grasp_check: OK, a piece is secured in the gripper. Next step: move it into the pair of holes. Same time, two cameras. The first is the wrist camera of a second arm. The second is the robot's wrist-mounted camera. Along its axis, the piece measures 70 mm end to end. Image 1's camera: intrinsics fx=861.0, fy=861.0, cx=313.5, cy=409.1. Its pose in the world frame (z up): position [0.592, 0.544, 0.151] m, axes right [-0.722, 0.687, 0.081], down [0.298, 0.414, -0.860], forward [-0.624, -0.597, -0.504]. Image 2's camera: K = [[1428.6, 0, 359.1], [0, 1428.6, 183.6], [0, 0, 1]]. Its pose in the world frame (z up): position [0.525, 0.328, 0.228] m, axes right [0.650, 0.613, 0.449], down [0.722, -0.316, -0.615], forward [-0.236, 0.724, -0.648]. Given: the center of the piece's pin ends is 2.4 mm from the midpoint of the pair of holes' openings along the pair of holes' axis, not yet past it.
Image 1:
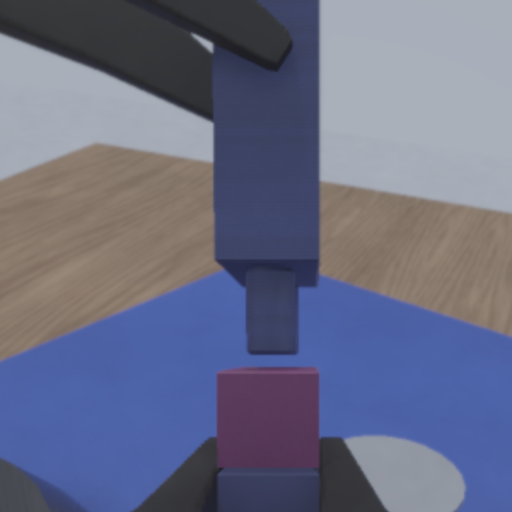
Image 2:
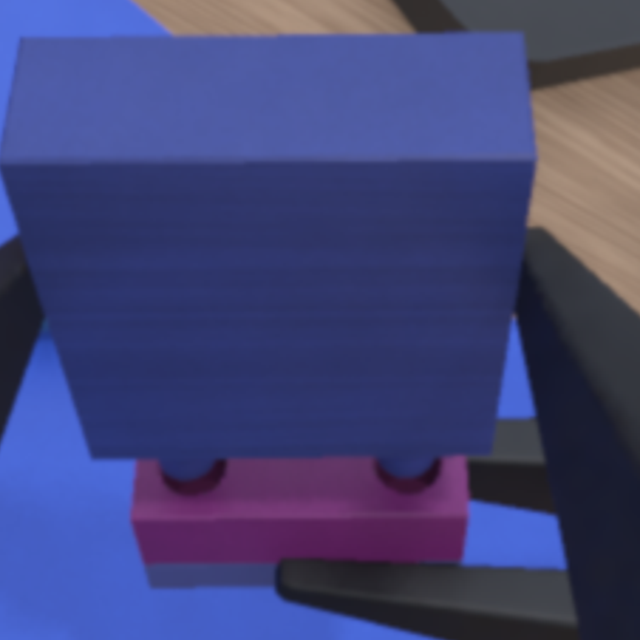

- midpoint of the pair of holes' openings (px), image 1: [274, 368]
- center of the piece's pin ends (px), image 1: [274, 354]
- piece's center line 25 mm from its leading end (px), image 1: [274, 209]
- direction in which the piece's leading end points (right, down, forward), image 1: [0.00, 1.00, 0.06]
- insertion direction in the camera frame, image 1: [0.00, 1.00, 0.06]
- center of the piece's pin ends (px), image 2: [296, 453]
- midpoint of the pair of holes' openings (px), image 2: [300, 462]
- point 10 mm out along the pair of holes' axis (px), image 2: [298, 425]
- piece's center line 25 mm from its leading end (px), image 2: [288, 353]
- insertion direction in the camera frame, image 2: [0.00, 0.62, 0.79]
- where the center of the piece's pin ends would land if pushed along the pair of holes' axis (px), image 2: [297, 462]
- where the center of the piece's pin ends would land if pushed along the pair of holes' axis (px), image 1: [274, 368]
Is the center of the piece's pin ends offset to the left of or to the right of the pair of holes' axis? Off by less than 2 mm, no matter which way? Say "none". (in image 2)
none
